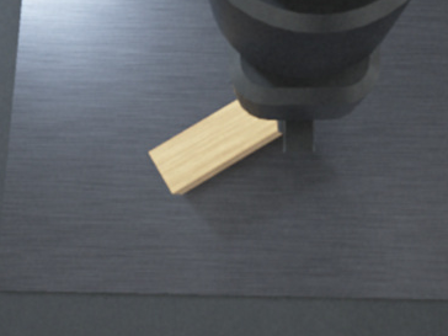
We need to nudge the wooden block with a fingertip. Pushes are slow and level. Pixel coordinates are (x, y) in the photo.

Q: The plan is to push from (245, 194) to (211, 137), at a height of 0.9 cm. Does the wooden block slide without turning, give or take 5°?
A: No.
